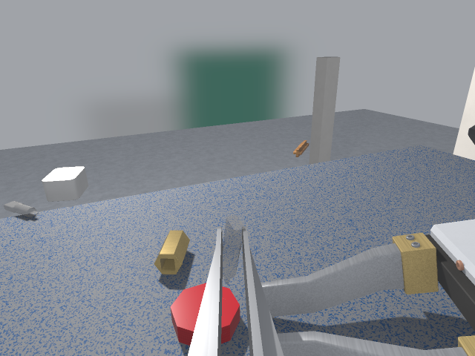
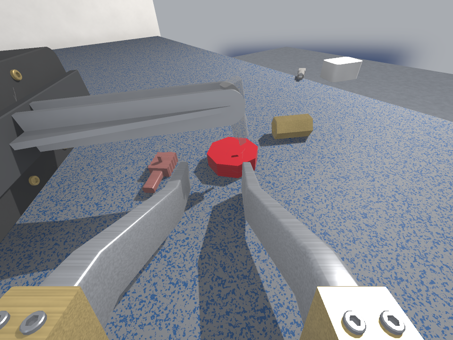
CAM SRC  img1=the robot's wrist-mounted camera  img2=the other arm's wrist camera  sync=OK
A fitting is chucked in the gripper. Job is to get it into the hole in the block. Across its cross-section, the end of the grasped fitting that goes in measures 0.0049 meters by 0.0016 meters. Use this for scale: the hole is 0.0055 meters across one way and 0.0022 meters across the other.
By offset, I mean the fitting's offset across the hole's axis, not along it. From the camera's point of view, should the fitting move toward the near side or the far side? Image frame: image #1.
Toward the near side.
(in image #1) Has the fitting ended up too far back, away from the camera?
Yes
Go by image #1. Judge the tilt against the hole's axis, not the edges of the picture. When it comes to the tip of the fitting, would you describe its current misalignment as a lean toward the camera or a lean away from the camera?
Away
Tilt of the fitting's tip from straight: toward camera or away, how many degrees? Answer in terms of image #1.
Away, 10.3°
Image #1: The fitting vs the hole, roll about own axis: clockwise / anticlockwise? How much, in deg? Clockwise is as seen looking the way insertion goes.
Can't tell exactly from this view: probably between 9.0 deg anticlockwise and 44.0 deg anticlockwise. A closer look or another angle would help.
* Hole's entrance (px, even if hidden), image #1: [219, 305]
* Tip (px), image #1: [226, 281]
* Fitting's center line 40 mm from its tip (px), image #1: [234, 227]
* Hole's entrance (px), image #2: [234, 156]
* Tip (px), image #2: [242, 143]
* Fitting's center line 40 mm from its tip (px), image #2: [231, 87]
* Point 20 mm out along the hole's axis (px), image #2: [233, 131]
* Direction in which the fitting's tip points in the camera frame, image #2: [0.20, 0.63, 0.75]
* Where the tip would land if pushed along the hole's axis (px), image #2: [242, 158]
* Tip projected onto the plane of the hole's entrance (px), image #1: [226, 298]
